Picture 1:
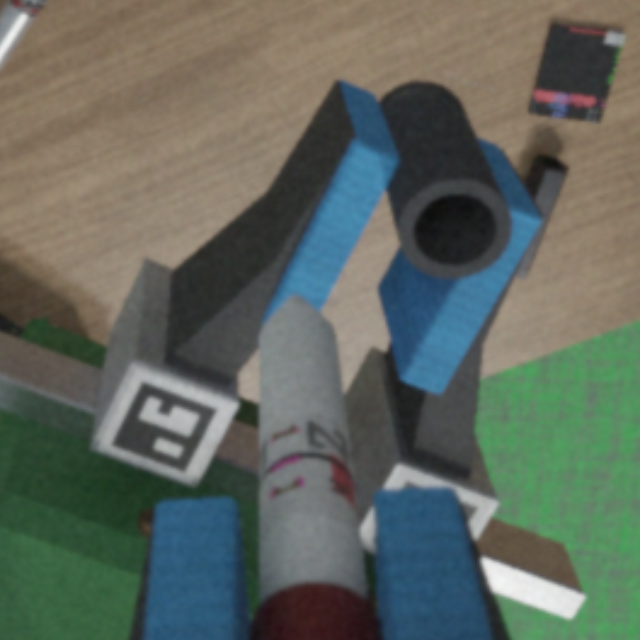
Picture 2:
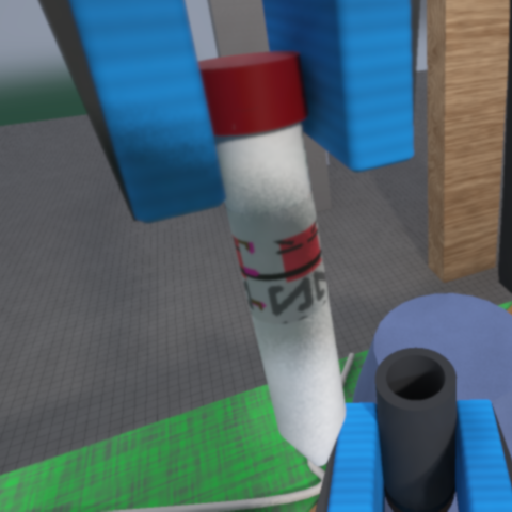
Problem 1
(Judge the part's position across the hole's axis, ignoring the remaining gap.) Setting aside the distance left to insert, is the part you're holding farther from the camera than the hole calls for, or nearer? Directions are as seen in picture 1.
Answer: Farther
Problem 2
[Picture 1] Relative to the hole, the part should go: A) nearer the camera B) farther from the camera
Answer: A
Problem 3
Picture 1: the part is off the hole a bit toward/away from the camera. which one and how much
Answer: away, 5 mm
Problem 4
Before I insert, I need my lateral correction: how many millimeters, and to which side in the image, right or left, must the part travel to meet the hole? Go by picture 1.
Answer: 23 mm, right
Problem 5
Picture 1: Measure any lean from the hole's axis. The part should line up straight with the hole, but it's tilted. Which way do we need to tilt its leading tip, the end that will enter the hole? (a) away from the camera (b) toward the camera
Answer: b
